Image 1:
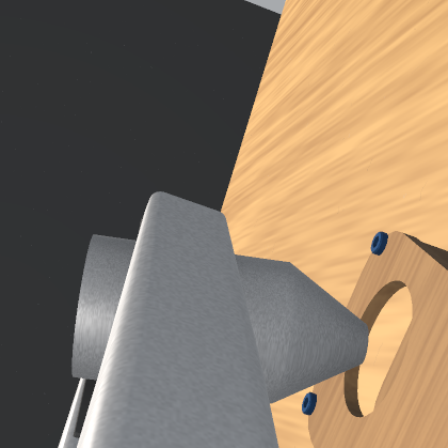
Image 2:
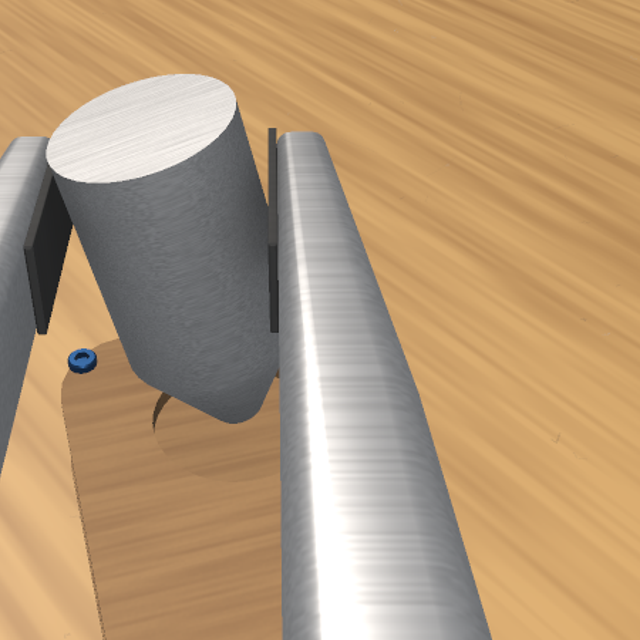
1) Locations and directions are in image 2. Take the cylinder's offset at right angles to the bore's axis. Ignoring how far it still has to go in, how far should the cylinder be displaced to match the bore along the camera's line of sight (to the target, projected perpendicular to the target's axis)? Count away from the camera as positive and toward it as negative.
+0.9 mm

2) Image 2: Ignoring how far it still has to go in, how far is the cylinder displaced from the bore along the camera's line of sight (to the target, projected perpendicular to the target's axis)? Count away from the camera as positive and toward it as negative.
-0.9 mm

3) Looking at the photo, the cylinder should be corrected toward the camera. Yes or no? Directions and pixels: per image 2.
No

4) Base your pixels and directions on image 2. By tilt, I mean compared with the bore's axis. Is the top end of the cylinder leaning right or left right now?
Left

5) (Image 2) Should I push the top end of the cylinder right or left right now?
Right

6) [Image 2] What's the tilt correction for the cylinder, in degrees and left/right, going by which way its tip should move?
12° left
